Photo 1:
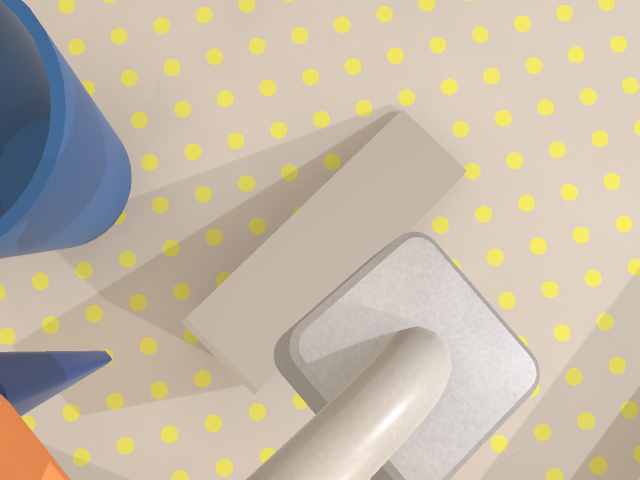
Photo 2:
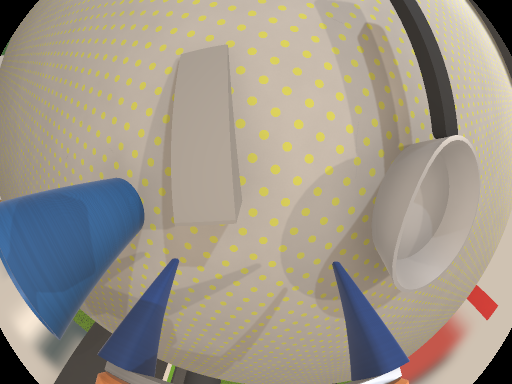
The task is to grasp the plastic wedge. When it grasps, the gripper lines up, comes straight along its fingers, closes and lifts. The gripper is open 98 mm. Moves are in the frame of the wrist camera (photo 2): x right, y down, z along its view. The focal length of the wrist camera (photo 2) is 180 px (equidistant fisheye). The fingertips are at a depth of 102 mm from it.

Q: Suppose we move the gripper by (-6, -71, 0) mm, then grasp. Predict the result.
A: It's held firmly, and lifts cleanly.

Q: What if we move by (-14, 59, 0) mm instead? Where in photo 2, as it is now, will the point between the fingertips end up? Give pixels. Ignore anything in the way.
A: (236, 334)

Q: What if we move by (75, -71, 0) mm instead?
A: (368, 152)

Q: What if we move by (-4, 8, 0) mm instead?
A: (249, 277)
